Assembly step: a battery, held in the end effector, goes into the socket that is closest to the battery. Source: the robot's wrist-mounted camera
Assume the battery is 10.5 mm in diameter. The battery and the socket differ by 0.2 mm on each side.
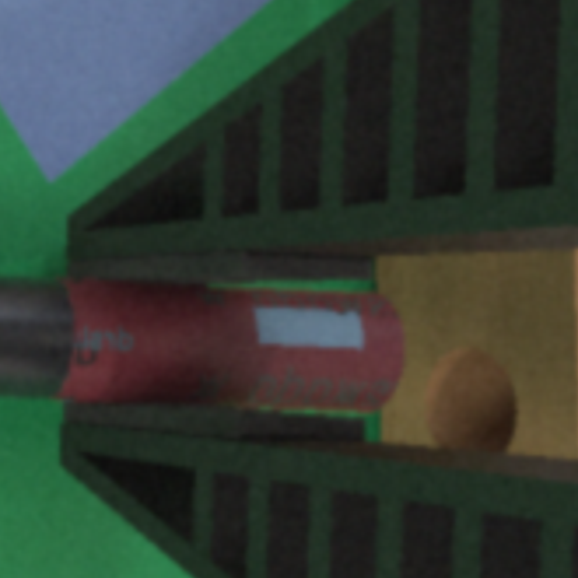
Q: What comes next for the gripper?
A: Tilt the battery's rear end 6 degrees toward the bottom of the picture and 9 degrees toward the viewer, pivoting on its tip. Shift the battery 5 mm toward the bottom of the picture and 1 mm away from the viewer. Then push it straight in.
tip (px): (373, 353)
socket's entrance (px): (470, 408)
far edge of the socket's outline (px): (425, 410)
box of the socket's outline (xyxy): [425, 347, 517, 468]
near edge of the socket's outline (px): (517, 405)
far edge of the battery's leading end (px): (340, 357)
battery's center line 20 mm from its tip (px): (159, 343)
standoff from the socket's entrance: 11 mm
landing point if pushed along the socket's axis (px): (474, 346)
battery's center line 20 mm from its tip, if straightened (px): (179, 365)
